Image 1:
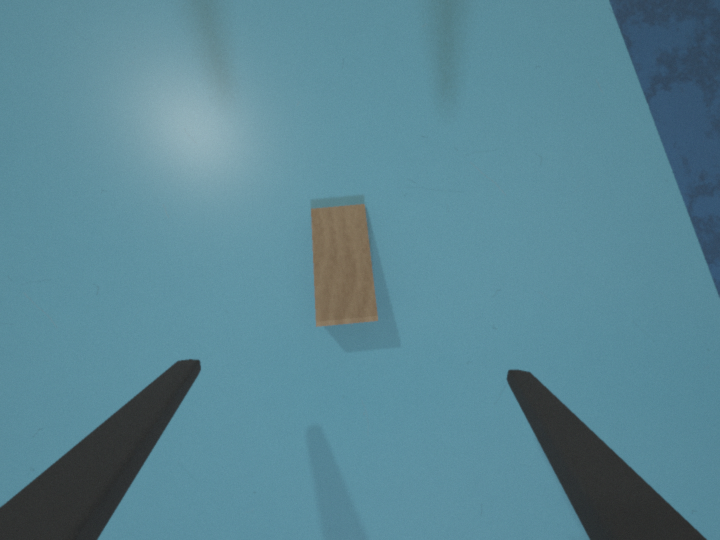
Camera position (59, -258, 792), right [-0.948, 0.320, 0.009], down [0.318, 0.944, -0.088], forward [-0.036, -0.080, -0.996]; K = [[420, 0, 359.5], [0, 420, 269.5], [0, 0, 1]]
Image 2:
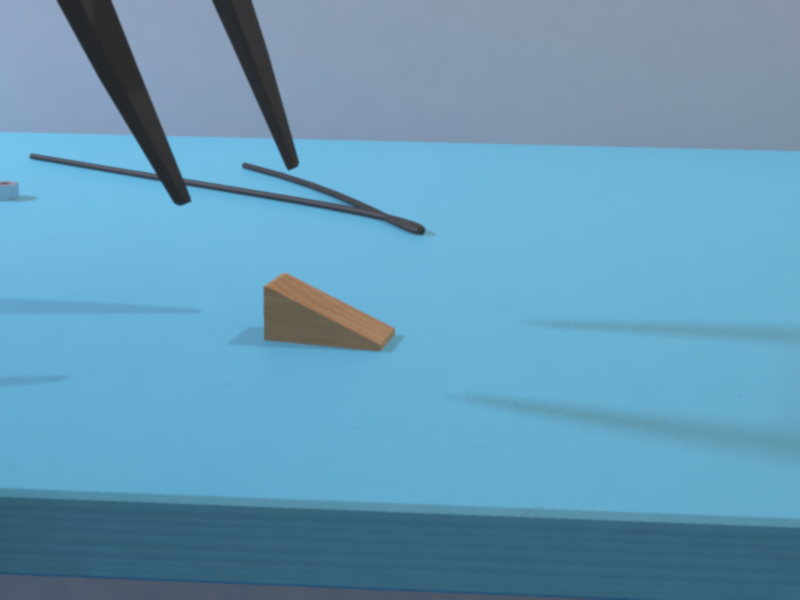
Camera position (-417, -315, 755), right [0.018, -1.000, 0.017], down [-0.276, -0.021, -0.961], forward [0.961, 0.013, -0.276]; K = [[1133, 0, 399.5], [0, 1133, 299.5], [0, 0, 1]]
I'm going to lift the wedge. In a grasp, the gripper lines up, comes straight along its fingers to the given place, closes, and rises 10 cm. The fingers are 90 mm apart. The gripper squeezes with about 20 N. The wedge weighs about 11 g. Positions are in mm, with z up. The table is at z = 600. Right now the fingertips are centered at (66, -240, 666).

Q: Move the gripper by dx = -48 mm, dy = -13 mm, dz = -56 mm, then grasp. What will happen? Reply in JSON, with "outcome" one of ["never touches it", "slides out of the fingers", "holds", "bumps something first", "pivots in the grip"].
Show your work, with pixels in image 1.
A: Open fingertips: (346, 283) and (554, 290)
Their height above the table: 11 mm
Way in: a finger hits the wedge at (343, 298).
Answer: {"outcome": "bumps something first"}
